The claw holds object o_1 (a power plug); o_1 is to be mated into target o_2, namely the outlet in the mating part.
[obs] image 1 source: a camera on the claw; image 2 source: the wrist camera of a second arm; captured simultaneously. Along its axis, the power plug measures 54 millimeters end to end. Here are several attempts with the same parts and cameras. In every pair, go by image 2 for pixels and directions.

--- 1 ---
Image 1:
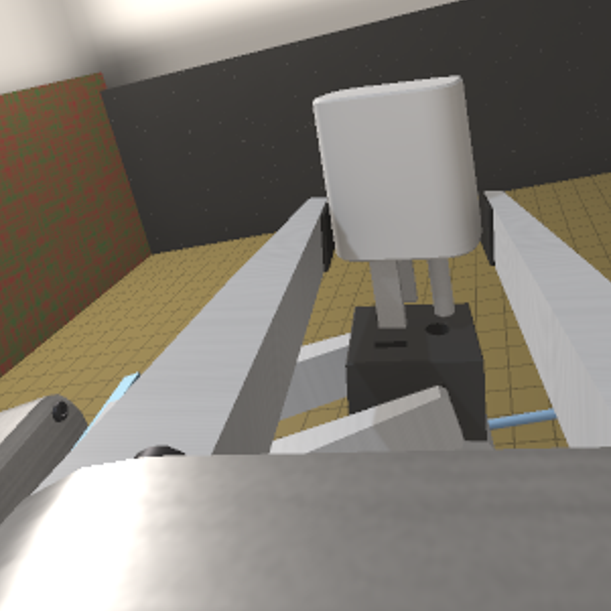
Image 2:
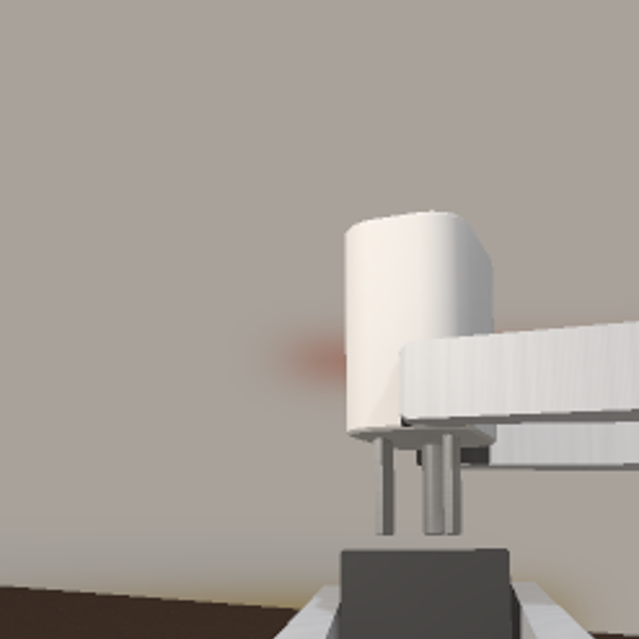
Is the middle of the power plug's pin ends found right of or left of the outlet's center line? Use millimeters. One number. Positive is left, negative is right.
+0.3
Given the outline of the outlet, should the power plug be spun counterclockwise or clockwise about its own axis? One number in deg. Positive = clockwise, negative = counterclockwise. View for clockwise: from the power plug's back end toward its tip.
-13
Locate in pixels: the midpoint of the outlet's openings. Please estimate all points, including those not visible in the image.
x=429, y=554
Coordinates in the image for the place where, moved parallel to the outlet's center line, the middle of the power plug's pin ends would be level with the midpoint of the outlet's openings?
x=427, y=555

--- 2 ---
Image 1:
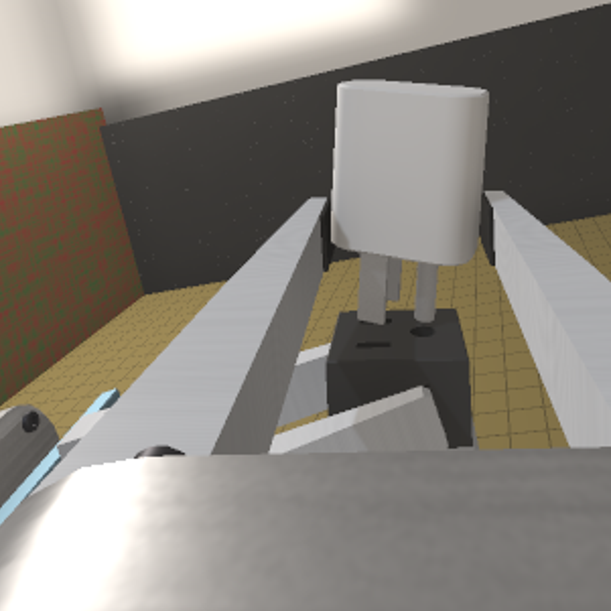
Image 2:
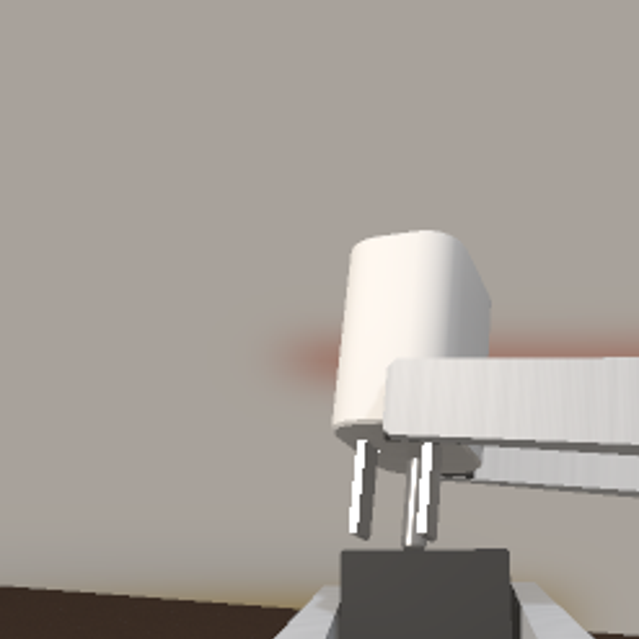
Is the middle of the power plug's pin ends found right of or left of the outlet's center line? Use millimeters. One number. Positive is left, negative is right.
+4.8
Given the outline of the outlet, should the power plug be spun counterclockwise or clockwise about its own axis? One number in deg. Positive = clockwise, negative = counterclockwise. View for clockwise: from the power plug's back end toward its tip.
-15
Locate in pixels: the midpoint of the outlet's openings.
x=429, y=554
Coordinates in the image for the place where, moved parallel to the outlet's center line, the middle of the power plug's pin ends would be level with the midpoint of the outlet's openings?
x=402, y=555
